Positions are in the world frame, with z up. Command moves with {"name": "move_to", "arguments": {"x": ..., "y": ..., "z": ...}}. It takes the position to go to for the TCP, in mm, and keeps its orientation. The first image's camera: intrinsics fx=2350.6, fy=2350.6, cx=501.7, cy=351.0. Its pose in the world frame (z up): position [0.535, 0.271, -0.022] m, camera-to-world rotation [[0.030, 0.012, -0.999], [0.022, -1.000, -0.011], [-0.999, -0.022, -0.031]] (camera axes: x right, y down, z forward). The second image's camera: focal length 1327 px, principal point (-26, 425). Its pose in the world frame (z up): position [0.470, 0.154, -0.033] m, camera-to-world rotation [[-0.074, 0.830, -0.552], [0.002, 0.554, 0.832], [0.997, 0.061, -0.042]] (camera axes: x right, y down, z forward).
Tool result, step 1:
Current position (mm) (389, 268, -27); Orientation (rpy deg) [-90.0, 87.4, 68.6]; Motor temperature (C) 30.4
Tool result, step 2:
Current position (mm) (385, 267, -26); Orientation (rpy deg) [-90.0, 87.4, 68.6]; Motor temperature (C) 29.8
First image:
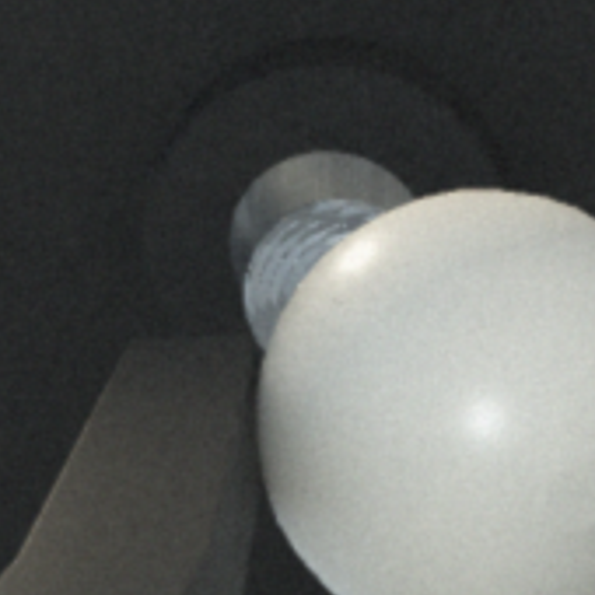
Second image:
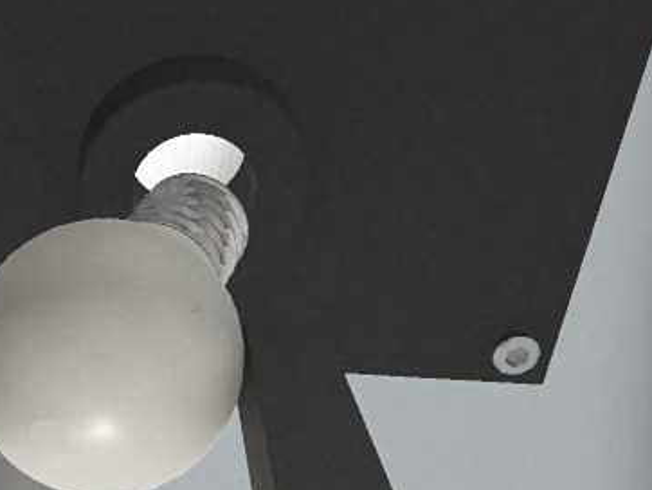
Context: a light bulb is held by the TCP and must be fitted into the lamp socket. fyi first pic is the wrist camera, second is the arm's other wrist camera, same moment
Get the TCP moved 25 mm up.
{"name": "move_to", "arguments": {"x": 385, "y": 267, "z": -1}}

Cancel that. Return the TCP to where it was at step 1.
{"name": "move_to", "arguments": {"x": 389, "y": 268, "z": -27}}

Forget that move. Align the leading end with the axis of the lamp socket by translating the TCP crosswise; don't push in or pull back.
{"name": "move_to", "arguments": {"x": 385, "y": 267, "z": -26}}
